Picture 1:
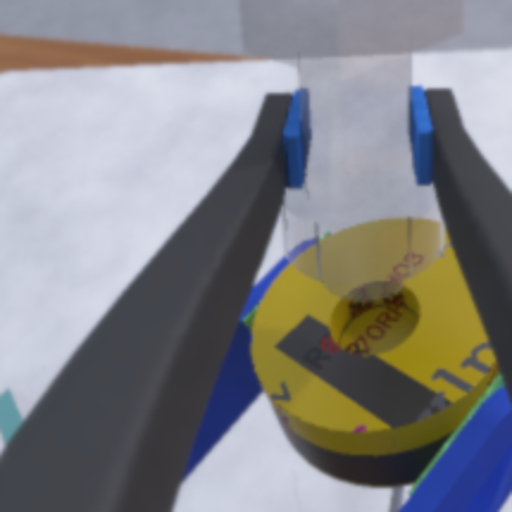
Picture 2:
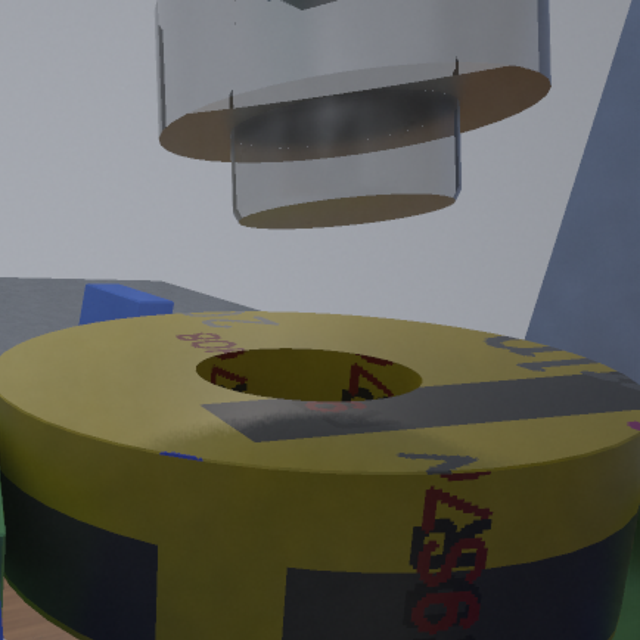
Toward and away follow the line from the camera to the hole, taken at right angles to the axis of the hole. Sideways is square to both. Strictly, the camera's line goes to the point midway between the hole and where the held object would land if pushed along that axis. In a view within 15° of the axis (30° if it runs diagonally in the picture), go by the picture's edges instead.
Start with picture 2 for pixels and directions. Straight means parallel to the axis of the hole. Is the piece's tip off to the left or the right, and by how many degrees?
The right, 5.6°
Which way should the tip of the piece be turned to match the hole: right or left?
Left
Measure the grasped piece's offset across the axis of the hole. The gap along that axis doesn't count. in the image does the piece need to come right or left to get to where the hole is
left
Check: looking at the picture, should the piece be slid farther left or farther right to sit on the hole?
Farther left
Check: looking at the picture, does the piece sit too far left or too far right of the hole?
Too far right
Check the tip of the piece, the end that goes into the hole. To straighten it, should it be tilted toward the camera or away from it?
Away from it
